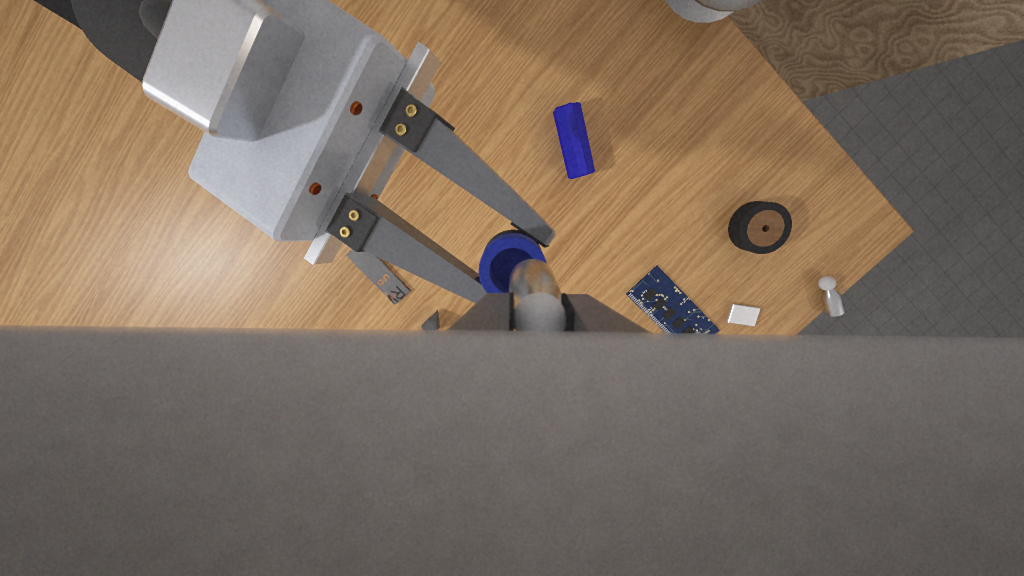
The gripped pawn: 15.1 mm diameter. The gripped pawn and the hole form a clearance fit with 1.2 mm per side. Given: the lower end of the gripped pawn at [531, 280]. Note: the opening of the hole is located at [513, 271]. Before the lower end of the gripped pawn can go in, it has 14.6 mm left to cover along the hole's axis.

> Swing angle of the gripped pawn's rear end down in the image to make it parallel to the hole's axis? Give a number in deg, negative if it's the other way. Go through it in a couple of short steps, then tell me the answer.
Leading end at [531, 280]
30 mm back along its center line: [538, 315]
If it were straight, that would be at [537, 308]
The difference has a component of 6.8 px down in the image
At about 3.69 px/mm, that's 6.8 / 3.69 = 1.8 mm
Its rear end leans asin(1.8 / 30) = 3° that way, so its leading end points up in the image
Final answer: -3

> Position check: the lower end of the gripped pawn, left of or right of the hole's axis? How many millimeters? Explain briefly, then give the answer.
Leading end at [531, 280], hole at [513, 271]
Gap along the axis ≈ 14.6 mm
Pushed straight in, it lands at [529, 271]
Its miss has a component of 16.7 px right
Scale that way ≈ 2.73 px/mm
Offset = 16.7 / 2.73 = 6.1 mm
Final answer: right, 6.1 mm

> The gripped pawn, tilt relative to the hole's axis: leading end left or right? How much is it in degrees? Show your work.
Leading end at [531, 280]
30 mm back along its center line: [538, 315]
If it were straight, that would be at [537, 308]
The difference has a component of 1.2 px right
At about 3.88 px/mm, that's 1.2 / 3.88 = 0.3 mm
Its rear end leans asin(0.3 / 30) = 1° that way, so its leading end points left
Final answer: left, 1°

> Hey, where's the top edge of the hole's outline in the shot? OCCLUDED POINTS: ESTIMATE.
[513, 248]

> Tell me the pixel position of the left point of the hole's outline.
[489, 271]

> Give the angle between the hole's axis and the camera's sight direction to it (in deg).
12°

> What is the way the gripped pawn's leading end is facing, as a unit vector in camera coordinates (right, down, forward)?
[-0.01, -0.32, 0.95]

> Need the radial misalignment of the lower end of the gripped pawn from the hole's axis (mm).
6.1 mm
